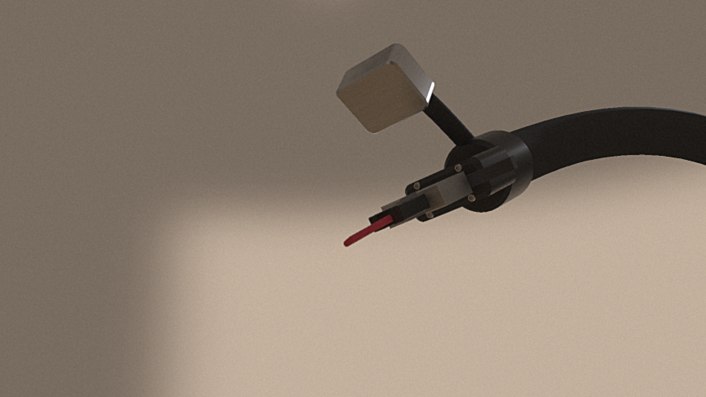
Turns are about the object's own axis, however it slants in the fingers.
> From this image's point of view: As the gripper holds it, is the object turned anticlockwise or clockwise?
Anticlockwise
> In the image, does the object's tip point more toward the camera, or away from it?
Toward
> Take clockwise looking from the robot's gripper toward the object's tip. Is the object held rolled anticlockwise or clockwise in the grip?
Clockwise
